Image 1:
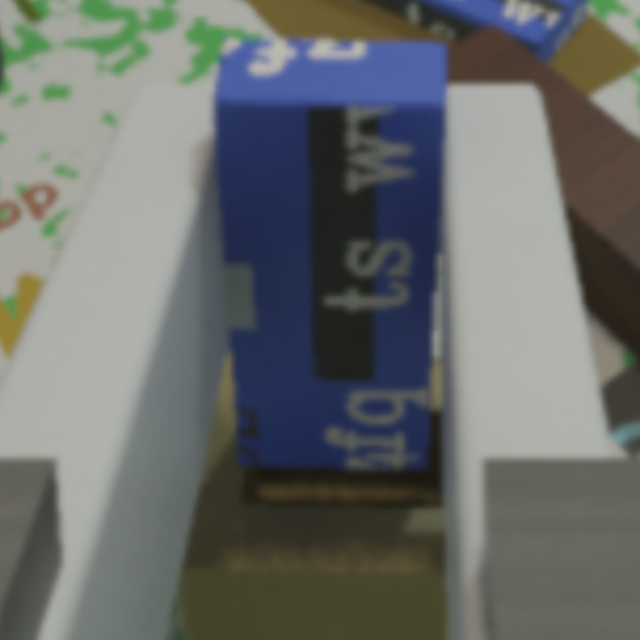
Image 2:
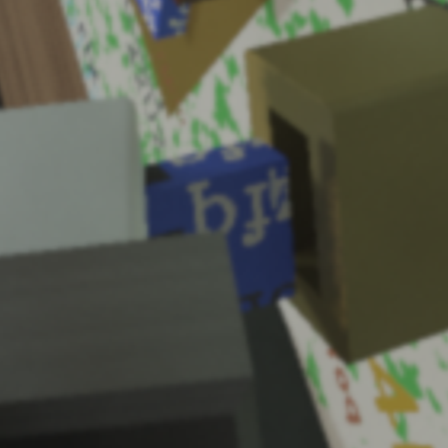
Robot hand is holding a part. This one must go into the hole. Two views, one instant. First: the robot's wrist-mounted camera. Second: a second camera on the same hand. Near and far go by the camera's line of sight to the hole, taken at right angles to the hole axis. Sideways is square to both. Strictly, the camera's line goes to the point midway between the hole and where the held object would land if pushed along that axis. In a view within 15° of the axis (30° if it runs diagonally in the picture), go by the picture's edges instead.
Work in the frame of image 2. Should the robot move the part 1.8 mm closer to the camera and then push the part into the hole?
Yes. It's already straight, so go ahead.
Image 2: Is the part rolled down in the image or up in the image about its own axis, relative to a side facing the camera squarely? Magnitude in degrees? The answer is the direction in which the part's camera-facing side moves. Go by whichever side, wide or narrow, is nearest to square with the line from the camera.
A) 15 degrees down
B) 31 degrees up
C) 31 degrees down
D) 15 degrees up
C
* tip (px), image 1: x=334, y=433
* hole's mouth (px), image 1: x=355, y=455
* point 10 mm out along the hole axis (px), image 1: x=351, y=384
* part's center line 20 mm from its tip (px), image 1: x=333, y=286
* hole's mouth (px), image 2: x=294, y=200
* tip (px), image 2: x=278, y=215
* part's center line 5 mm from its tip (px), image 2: x=237, y=226
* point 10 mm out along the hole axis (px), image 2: x=210, y=224
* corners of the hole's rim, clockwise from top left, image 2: x=267, y=105, x=308, y=136, x=321, y=299, x=281, y=257
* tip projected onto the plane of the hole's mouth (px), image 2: x=291, y=211
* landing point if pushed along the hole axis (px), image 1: x=335, y=444
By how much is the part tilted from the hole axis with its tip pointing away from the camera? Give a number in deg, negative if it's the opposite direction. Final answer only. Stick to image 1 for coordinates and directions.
1
